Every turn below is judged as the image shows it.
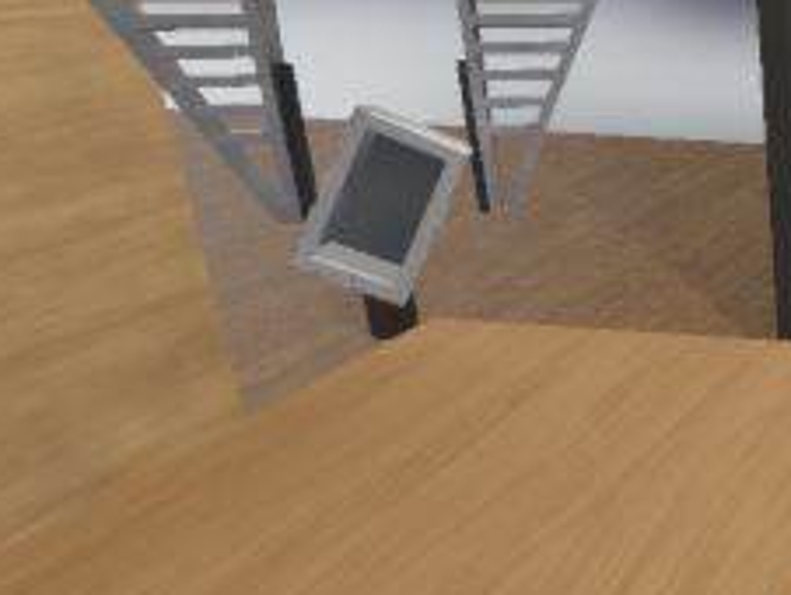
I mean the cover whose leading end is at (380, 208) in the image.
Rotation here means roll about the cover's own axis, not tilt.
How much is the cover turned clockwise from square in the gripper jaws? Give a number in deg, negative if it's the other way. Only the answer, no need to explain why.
28
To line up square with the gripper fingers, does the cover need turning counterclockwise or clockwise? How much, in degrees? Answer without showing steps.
28 deg counterclockwise
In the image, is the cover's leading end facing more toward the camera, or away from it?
Toward
